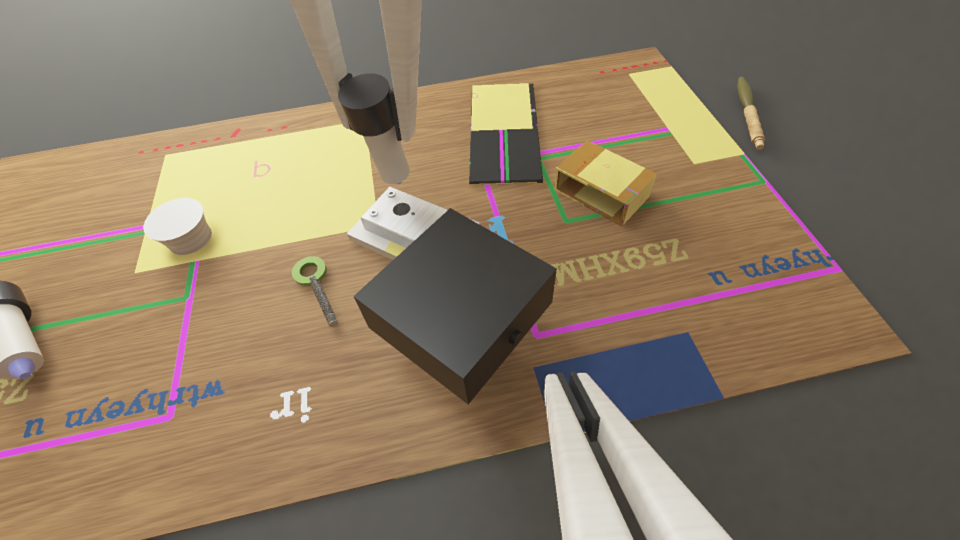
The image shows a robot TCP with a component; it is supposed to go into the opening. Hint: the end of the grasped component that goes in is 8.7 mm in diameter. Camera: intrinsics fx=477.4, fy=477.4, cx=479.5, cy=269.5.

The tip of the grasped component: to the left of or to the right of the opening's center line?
right

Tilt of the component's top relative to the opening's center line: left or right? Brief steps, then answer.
Tip at (398, 181)
50 mm back along its center line: (370, 109)
If it were straight, that would be at (378, 102)
The difference has a component of 9.2 px left
At about 2.19 px/mm, that's 9.2 / 2.19 = 4.2 mm
Its top leans asin(4.2 / 50) = 5° that way, so its tip points right
=> left

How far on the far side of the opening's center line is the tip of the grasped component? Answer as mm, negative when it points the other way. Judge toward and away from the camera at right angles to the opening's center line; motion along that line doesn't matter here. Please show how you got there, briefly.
Tip at (398, 181), opening at (401, 209)
Gap along the axis ≈ 10.3 mm
Pushed straight in, it lands at (402, 195)
Its miss has a component of 13.5 px to the far side
Scale that way ≈ 1.27 px/mm
Offset = 13.5 / 1.27 = 10.6 mm
=> 10.6

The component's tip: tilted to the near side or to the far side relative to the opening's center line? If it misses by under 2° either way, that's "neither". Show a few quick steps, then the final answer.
If it were straight, the component would be seen about 48° from end-on
It's seen about 44° from end-on
Its top leans 48 - 44 = 4° to the near side, so its tip points to the far side
=> far side

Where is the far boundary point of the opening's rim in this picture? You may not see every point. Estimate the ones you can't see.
(399, 202)

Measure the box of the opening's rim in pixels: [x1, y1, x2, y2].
[392, 202, 410, 215]

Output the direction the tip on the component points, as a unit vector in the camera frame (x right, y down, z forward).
[0.11, 0.50, 0.86]

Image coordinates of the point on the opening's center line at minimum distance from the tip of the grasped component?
(398, 195)

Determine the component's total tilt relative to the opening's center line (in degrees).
7°
